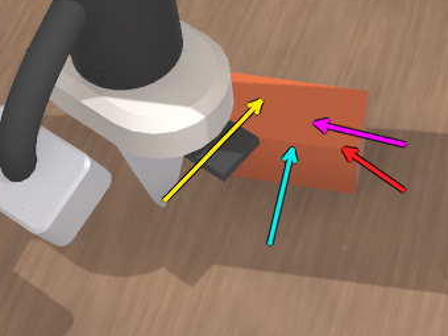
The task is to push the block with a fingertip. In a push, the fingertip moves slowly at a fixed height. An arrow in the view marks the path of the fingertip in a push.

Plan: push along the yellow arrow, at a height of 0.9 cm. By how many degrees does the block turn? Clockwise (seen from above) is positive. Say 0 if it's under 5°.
53
